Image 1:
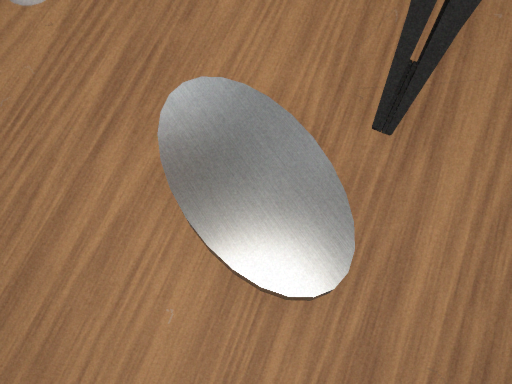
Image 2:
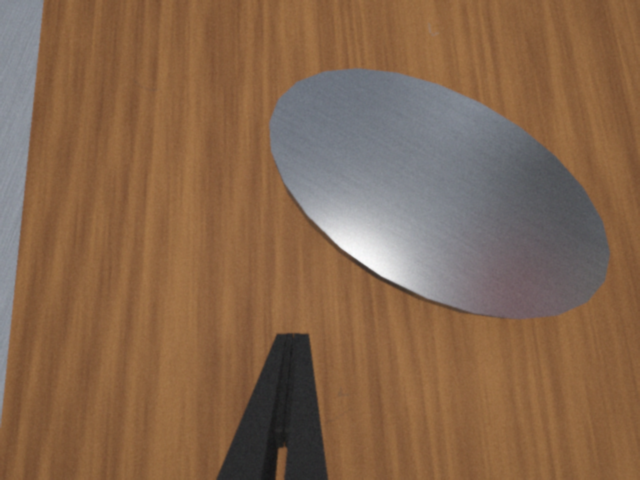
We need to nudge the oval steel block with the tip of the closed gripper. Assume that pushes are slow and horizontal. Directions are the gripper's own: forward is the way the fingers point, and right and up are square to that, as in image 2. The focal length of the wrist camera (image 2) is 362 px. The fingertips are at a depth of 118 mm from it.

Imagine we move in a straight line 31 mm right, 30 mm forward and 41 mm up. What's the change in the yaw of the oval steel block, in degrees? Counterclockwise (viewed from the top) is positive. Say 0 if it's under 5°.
-14
